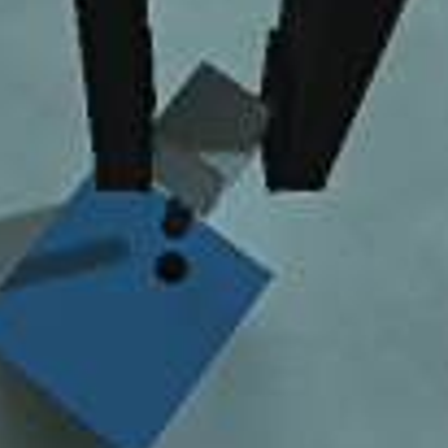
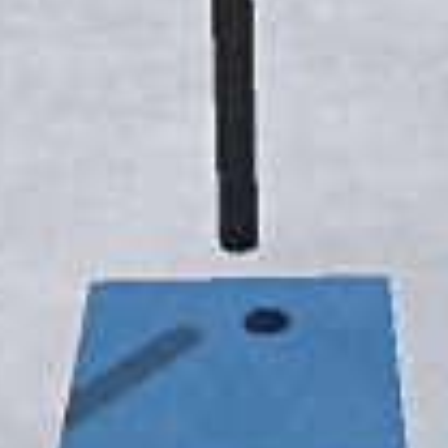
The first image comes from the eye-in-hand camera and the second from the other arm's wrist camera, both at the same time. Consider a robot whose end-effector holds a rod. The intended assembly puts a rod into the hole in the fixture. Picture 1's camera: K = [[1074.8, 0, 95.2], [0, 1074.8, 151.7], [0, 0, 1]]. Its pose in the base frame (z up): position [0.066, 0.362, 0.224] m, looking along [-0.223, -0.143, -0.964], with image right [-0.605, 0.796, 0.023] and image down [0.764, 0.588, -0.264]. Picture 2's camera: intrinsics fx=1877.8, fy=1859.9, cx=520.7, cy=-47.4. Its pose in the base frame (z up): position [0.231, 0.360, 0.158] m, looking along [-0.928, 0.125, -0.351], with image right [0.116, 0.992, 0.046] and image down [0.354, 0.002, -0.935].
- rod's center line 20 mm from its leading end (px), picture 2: (234, 97)
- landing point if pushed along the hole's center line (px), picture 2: (239, 300)
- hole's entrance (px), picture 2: (266, 320)
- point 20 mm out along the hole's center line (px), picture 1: (181, 247)

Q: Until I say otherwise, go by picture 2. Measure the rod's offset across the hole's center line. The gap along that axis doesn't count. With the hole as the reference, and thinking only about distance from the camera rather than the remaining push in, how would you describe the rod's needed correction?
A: Closer to the camera

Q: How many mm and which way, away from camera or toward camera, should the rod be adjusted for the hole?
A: 5 mm toward the camera.
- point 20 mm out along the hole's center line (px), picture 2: (266, 175)

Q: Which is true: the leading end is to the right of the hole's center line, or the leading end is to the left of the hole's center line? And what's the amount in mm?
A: 3 mm left

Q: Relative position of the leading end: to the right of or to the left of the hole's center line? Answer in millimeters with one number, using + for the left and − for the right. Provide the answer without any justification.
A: 3
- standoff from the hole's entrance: 8 mm
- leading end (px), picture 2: (238, 243)
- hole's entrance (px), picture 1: (170, 267)
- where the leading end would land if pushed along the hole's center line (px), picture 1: (171, 235)
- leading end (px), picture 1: (175, 226)

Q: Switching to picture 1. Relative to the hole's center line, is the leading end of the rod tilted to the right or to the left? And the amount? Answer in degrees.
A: 1.3° right
